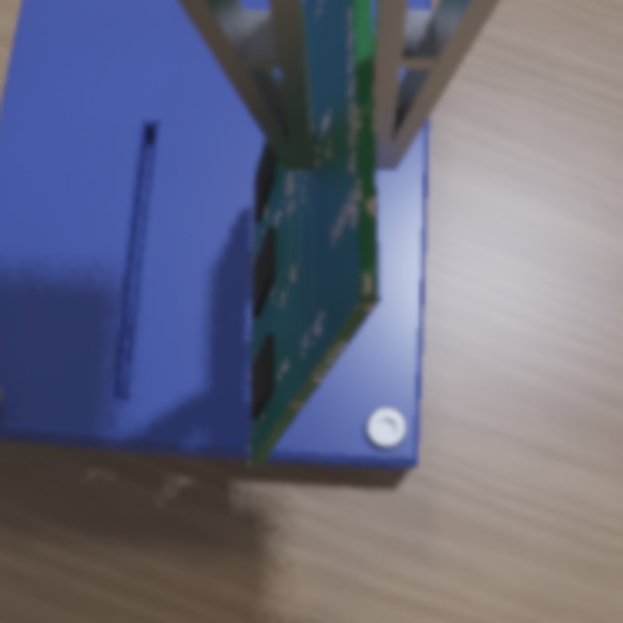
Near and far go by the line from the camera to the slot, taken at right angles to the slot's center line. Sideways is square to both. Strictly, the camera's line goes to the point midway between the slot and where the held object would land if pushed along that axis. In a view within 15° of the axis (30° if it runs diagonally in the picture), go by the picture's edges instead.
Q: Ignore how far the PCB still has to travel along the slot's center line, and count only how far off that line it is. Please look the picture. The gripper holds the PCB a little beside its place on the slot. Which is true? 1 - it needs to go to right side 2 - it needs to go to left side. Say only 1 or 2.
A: 2
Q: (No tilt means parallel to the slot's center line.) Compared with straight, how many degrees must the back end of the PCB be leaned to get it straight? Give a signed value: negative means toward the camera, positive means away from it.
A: -3°
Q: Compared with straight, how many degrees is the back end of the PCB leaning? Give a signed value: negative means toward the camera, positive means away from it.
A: +3°
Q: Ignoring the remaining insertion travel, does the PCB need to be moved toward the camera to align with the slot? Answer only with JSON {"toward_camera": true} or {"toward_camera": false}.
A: {"toward_camera": false}
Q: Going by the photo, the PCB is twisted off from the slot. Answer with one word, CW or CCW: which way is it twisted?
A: CCW
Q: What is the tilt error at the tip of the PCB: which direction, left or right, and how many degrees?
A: Left, 11°
